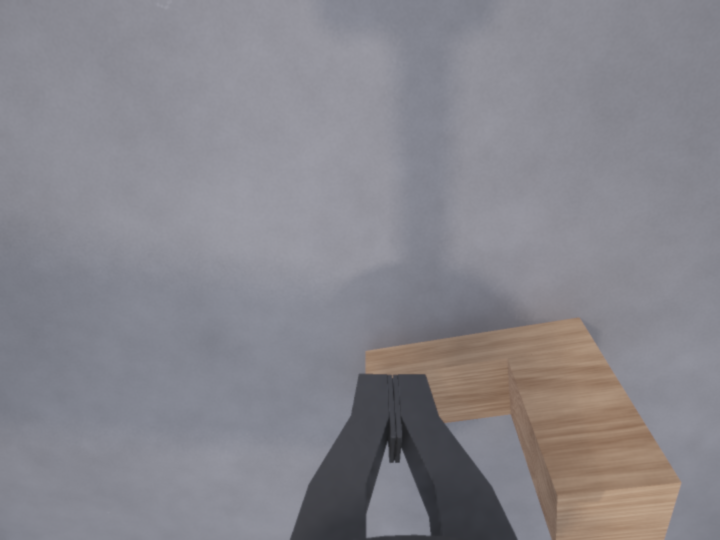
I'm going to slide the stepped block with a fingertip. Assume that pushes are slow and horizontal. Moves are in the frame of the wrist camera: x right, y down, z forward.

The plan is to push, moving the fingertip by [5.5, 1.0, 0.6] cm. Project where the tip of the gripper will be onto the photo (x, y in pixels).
[558, 413]

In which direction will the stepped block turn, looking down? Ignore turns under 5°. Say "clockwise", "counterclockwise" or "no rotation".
clockwise
